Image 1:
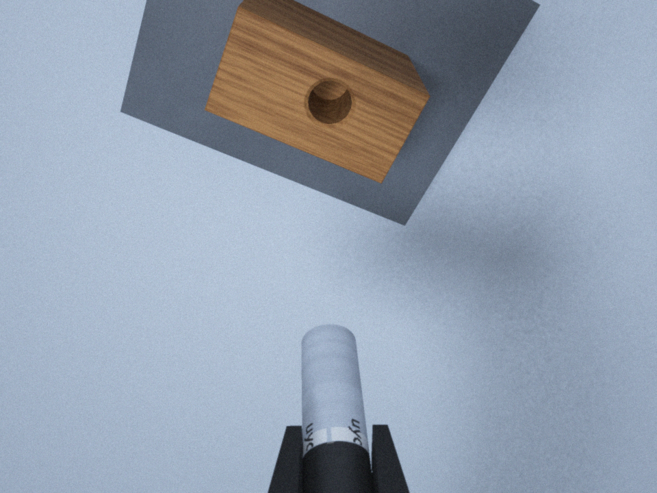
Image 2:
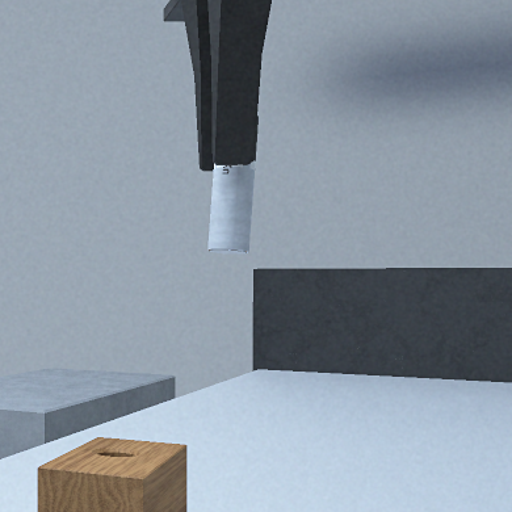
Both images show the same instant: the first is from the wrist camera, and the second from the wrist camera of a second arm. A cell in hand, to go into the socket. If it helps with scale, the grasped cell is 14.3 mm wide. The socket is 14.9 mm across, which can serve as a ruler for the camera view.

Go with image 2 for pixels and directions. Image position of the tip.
[228, 252]
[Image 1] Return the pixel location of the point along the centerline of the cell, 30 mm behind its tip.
[335, 446]
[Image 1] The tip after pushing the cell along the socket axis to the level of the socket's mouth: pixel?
[328, 207]
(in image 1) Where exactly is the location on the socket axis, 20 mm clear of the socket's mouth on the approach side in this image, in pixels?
[330, 124]
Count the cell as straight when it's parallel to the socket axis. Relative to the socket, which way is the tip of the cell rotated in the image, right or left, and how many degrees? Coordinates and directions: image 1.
Left, 3 degrees
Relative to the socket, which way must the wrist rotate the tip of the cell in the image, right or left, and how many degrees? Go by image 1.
Right, 3 degrees
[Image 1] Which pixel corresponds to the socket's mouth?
[329, 104]
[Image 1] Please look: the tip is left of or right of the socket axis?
Left
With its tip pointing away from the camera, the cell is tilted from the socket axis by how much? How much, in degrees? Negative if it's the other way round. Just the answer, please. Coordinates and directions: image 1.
-4
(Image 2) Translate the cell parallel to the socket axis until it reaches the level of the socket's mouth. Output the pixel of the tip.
[226, 454]
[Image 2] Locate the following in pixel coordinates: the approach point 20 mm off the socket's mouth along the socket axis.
[116, 397]
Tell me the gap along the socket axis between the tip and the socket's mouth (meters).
0.0735 m
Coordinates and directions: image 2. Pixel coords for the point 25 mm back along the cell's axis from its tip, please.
[233, 184]
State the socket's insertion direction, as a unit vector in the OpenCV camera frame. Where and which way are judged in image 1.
[0.00, -0.54, 0.84]
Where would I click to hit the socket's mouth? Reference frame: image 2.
[116, 452]
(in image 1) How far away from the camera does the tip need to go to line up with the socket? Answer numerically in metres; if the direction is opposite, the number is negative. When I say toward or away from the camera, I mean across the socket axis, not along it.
-0.0397
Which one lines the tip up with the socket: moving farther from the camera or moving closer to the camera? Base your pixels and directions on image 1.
Closer
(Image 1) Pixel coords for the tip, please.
[328, 342]
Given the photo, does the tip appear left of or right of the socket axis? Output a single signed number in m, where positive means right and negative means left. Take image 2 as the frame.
0.0390
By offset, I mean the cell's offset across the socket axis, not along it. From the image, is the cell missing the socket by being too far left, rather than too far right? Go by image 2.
No
